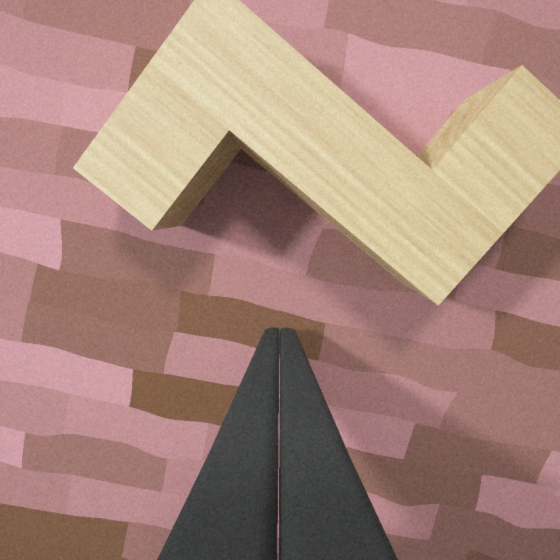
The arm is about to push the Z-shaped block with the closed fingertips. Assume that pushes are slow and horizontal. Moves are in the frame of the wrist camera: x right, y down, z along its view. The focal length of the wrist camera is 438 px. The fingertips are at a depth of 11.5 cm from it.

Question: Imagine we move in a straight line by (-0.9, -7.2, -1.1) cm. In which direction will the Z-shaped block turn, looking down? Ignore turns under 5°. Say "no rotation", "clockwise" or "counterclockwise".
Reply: clockwise

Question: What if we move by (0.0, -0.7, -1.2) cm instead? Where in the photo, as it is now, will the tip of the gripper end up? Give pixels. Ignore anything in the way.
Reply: (279, 310)
